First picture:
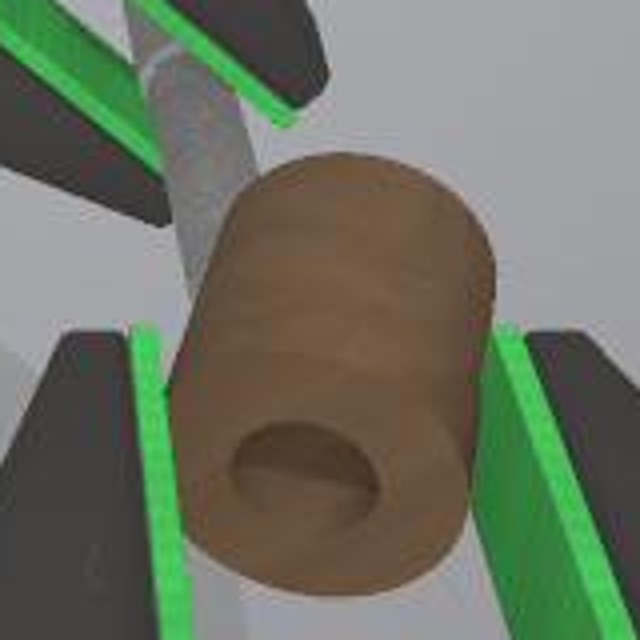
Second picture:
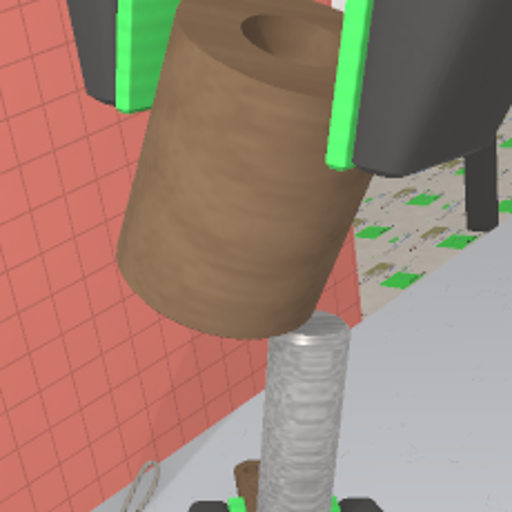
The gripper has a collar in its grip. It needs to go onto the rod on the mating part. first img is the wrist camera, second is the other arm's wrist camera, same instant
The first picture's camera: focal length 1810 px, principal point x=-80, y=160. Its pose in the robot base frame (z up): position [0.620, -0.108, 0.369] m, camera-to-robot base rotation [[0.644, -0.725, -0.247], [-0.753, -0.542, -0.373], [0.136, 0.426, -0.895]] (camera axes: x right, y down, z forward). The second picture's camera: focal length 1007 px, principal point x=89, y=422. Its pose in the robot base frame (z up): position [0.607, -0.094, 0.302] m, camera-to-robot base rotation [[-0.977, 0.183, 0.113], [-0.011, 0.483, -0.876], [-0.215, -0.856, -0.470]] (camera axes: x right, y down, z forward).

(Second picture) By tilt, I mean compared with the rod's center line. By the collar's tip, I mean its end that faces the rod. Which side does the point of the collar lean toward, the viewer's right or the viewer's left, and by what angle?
The viewer's left, 15°

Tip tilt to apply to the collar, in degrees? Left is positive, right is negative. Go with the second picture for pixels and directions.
-15°

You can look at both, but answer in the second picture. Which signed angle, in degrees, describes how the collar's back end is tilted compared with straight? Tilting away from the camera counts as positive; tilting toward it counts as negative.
-13°

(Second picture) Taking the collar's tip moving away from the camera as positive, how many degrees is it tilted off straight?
13°
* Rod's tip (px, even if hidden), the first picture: x=241, y=295
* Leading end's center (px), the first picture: x=354, y=267
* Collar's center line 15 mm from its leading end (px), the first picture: x=320, y=409
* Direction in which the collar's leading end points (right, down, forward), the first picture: [0.32, -0.52, 0.79]
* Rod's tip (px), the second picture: x=310, y=322
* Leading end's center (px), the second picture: x=216, y=274
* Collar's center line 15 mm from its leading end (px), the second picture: x=269, y=118
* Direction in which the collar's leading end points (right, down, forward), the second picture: [-0.19, 0.71, 0.68]
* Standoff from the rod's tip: 4.3 mm
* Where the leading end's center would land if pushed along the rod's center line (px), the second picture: x=214, y=319
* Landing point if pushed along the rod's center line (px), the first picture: x=341, y=228
